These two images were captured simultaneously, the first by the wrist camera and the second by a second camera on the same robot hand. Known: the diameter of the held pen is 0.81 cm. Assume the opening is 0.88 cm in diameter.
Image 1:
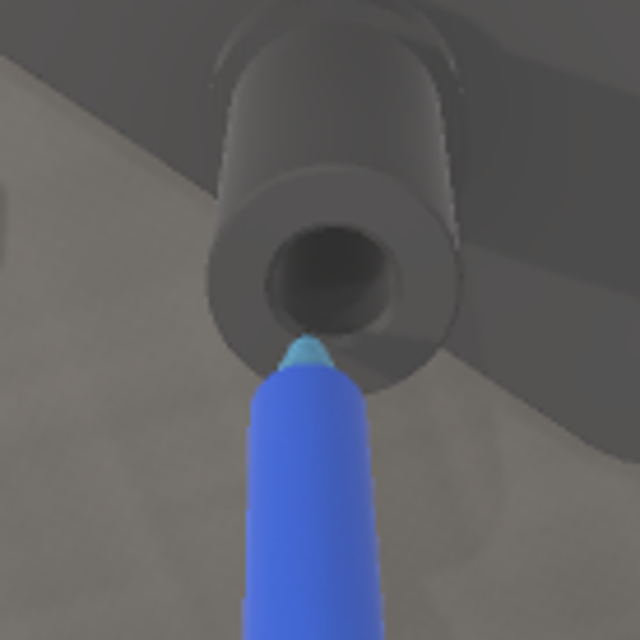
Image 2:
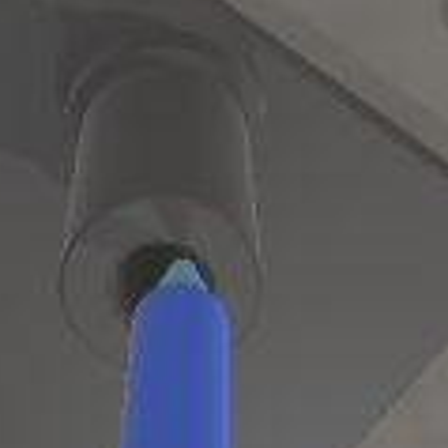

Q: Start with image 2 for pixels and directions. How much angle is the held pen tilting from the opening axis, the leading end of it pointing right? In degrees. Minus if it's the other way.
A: 1.4
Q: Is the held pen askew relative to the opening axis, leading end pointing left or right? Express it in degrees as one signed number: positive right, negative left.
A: 1.4
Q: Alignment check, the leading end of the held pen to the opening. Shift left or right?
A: Left
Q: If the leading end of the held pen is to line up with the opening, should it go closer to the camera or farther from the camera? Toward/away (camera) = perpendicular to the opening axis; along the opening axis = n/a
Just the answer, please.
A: Farther
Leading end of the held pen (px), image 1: (306, 331)
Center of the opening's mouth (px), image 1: (334, 286)
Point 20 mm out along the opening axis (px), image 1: (333, 411)
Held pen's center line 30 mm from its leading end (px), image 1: (311, 539)
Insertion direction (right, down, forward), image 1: [-0.04, -0.38, 0.93]
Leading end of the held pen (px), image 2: (183, 255)
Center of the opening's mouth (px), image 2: (160, 289)
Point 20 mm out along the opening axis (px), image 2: (158, 398)
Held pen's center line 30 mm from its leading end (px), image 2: (174, 426)
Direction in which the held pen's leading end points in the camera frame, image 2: [0.01, -0.38, 0.93]
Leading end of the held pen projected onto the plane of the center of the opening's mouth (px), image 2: (183, 254)
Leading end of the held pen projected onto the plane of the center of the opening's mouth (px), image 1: (306, 330)
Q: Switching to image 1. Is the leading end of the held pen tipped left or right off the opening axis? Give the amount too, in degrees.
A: Left, 1.4°
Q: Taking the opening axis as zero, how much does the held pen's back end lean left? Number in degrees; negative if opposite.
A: -1.4
